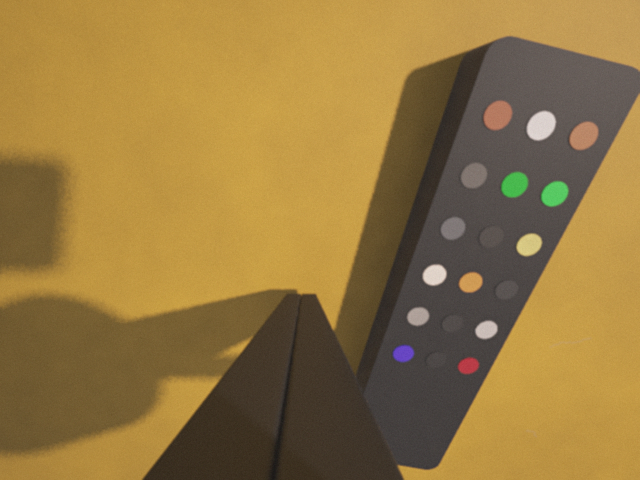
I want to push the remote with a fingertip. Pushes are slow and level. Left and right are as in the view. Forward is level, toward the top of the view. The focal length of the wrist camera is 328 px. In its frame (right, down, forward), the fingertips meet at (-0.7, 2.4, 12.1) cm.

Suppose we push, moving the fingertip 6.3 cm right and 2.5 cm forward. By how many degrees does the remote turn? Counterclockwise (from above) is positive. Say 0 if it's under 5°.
-19

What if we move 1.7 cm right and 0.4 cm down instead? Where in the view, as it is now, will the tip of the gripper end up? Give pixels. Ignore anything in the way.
(346, 300)

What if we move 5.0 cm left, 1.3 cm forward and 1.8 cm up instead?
(133, 302)

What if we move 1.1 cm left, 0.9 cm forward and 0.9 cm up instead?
(267, 297)

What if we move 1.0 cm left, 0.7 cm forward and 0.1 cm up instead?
(272, 292)

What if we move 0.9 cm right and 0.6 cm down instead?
(325, 298)
